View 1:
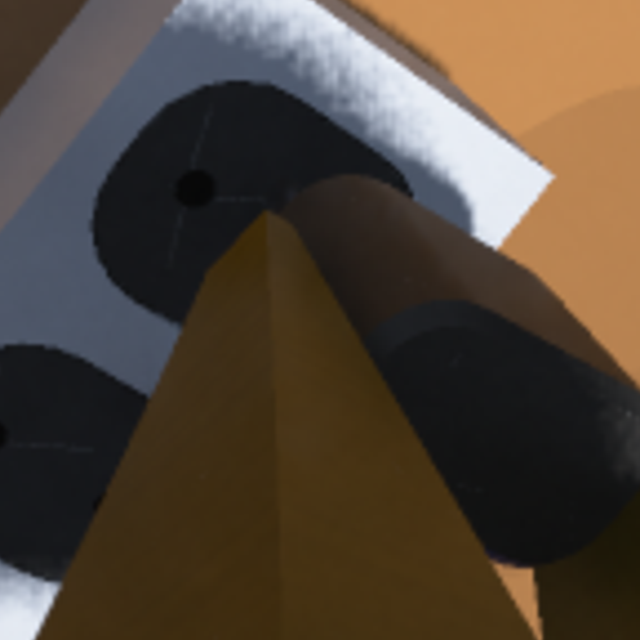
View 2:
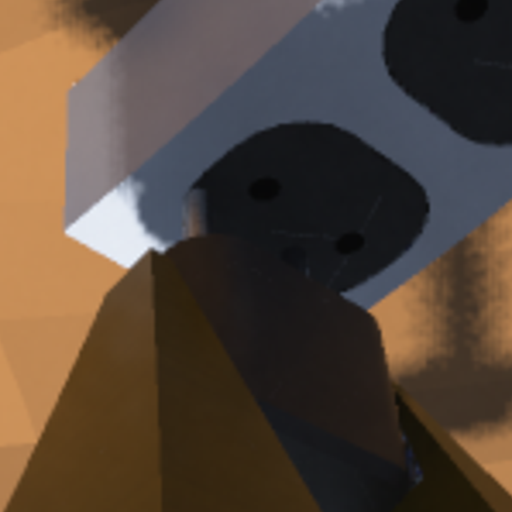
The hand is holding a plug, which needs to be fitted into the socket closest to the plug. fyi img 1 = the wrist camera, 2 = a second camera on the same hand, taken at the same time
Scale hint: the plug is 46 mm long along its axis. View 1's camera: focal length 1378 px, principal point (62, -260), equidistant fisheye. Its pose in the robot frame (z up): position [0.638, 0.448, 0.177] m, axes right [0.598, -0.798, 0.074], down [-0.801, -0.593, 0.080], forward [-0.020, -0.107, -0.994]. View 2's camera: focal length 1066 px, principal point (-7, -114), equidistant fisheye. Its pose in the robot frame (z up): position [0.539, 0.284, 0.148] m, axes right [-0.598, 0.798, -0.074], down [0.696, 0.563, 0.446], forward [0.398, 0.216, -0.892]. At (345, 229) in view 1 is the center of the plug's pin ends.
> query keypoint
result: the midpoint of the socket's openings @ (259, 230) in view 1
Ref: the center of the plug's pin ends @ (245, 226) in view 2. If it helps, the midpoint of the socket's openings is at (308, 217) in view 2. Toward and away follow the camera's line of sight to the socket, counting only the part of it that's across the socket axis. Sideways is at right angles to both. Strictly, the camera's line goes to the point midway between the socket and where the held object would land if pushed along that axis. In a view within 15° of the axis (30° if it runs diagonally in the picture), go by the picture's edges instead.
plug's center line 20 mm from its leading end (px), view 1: (403, 313)
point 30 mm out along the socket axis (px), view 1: (323, 358)
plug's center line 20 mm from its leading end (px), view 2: (256, 327)
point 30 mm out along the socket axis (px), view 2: (342, 375)
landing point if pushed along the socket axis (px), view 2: (244, 218)
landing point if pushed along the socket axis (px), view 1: (341, 223)
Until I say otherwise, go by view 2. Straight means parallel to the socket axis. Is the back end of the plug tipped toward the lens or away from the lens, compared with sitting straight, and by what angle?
Toward the lens, 2°
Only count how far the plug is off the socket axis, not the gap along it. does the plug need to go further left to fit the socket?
no
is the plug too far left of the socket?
yes
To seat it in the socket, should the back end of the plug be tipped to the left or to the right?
right
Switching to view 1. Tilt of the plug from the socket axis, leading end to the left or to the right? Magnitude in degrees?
1° left
